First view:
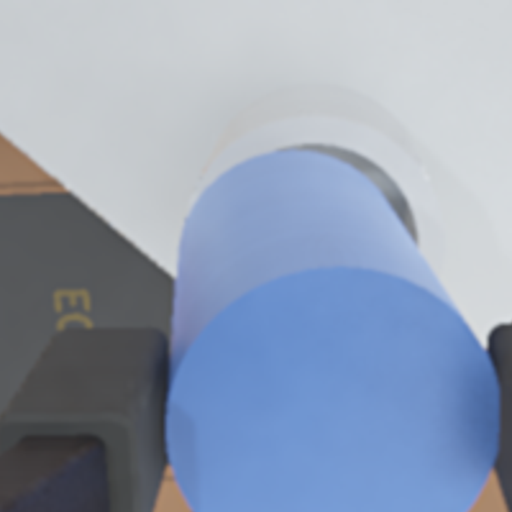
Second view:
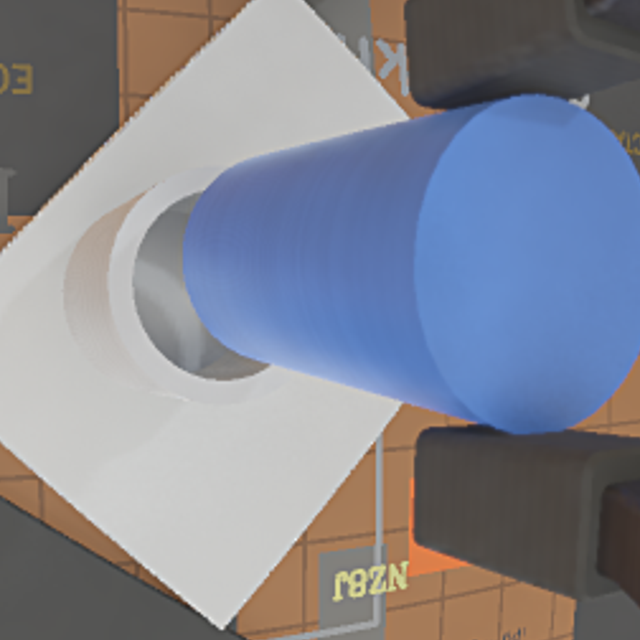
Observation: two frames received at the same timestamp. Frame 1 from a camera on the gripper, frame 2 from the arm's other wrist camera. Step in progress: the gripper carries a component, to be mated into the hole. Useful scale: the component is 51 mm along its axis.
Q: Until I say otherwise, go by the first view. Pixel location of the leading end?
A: [290, 262]
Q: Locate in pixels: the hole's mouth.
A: [313, 247]
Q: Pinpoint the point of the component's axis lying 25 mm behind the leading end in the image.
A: [307, 326]
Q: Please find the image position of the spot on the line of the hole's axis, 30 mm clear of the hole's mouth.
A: [311, 318]
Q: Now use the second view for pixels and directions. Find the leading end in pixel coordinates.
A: [280, 258]
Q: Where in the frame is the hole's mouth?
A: [225, 284]
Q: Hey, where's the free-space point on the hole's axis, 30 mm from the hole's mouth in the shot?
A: [322, 268]
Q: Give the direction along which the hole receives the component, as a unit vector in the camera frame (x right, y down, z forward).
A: [-0.30, 0.00, 0.95]
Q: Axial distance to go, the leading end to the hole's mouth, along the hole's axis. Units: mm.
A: 14.5 mm
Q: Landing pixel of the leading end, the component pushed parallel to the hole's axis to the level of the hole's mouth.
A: [238, 266]
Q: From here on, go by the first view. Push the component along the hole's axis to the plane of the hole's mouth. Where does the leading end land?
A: [292, 232]
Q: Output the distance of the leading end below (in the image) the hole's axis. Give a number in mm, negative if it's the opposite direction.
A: -2.1
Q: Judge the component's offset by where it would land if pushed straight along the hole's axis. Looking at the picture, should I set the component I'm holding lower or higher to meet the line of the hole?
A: lower
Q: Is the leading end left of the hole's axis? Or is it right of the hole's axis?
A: Left
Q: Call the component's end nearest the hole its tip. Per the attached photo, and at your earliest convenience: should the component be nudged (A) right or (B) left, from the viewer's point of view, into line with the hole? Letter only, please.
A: A
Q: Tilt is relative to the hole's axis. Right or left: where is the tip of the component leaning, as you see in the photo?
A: left
